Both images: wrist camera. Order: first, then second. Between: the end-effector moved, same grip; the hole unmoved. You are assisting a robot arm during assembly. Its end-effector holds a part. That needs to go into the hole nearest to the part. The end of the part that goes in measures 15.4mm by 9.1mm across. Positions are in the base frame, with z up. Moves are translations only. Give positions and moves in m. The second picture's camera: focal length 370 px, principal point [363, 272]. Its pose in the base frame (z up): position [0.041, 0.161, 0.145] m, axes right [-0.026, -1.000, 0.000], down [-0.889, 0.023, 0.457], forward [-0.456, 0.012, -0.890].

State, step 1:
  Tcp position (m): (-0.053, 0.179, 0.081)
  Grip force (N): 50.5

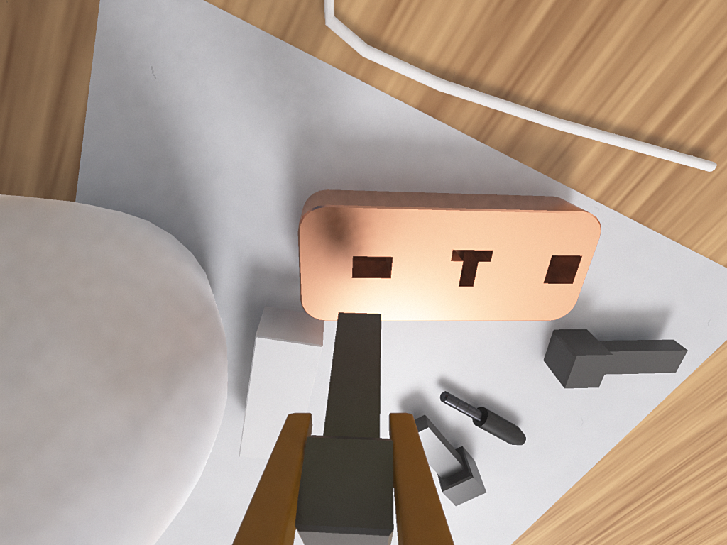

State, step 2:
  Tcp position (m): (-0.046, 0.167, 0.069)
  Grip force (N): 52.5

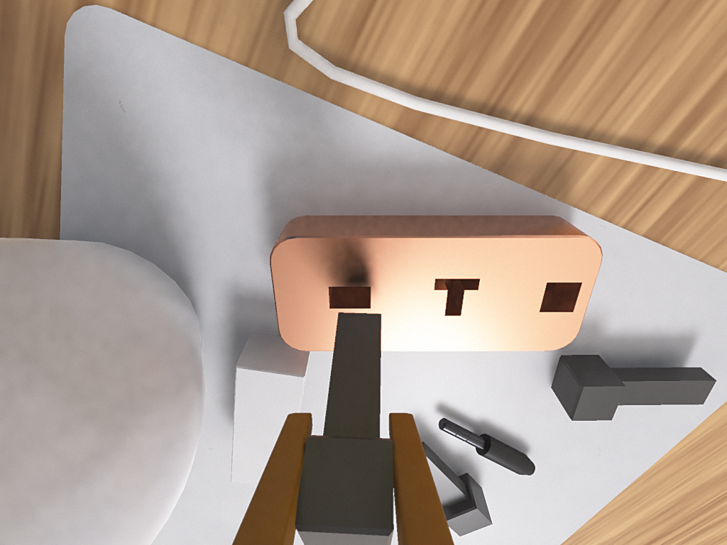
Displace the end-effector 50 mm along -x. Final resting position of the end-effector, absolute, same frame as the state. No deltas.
(-0.096, 0.167, 0.069)

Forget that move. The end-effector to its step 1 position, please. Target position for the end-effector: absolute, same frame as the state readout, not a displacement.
(-0.053, 0.179, 0.081)
